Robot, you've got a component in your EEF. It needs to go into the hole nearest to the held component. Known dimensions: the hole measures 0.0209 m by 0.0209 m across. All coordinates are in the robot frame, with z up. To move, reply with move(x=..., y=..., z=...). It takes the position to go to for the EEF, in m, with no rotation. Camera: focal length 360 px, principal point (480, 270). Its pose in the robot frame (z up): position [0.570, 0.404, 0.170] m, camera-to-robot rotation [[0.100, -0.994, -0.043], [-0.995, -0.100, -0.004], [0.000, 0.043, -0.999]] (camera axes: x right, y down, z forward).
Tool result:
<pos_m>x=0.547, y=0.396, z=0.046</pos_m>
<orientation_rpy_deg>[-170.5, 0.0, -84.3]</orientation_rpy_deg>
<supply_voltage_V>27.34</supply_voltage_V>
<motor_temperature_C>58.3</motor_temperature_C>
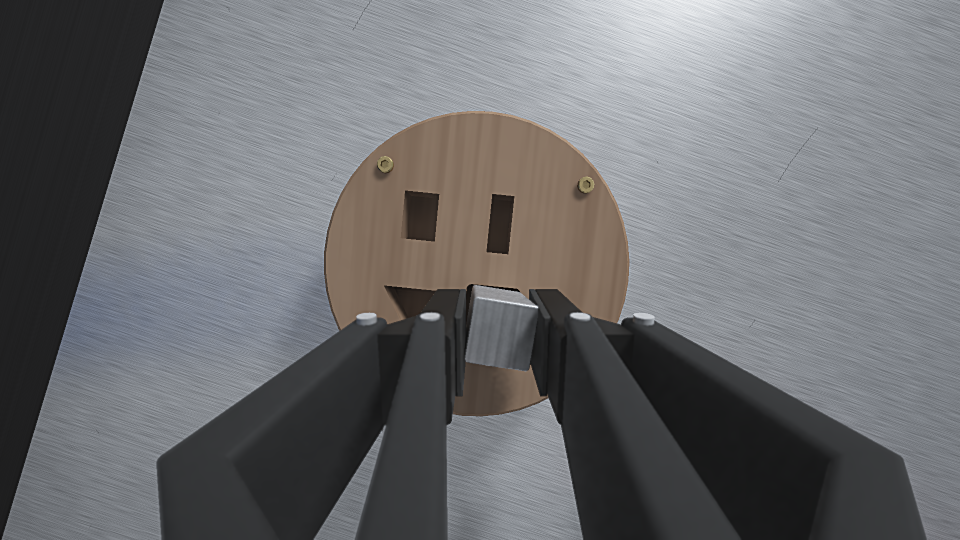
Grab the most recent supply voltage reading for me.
27.34 V
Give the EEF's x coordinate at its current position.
0.547 m
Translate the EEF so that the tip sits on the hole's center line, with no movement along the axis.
move(x=0.547, y=0.397, z=0.046)
